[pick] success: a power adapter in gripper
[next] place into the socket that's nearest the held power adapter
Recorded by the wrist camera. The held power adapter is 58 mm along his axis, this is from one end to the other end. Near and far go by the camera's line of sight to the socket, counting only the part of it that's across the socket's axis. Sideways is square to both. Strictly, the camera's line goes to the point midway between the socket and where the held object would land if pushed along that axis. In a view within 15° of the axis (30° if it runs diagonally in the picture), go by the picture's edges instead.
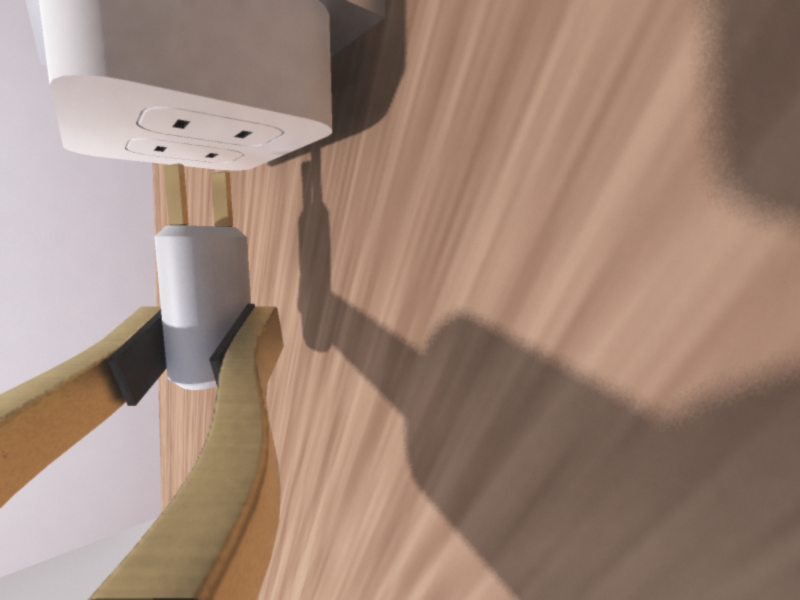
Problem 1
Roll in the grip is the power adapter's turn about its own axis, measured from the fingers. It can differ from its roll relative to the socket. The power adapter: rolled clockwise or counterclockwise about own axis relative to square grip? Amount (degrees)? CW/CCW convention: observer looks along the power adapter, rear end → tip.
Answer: Counterclockwise, 32°

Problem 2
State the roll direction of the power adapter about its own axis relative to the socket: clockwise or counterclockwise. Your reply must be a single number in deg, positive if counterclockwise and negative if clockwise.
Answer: -20

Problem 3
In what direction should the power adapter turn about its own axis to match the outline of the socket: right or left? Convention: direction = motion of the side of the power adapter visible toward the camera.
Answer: Left

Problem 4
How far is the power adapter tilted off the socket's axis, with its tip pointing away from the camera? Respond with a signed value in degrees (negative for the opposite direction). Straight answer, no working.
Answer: 0

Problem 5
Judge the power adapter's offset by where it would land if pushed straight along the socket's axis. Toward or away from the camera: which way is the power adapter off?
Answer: Toward the camera

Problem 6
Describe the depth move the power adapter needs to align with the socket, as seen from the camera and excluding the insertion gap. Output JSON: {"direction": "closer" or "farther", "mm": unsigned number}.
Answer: {"direction": "farther", "mm": 9}

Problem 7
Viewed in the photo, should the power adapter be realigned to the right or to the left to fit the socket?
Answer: Left

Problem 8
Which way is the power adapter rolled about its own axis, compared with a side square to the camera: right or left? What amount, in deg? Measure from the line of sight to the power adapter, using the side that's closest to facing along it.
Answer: Right, 32°

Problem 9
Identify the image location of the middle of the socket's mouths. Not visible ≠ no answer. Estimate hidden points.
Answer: [186, 152]

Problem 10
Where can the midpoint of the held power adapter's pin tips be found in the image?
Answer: [198, 168]

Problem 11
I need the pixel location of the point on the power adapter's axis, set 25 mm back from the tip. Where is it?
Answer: [205, 264]

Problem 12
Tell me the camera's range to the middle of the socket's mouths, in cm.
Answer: 12.9 cm

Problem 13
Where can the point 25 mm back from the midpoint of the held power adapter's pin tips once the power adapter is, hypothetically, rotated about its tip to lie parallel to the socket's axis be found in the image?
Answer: [205, 264]

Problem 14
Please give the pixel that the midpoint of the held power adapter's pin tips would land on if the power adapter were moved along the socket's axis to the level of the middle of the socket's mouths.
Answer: [196, 146]

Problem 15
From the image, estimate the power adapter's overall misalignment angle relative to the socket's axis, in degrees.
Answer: 0°
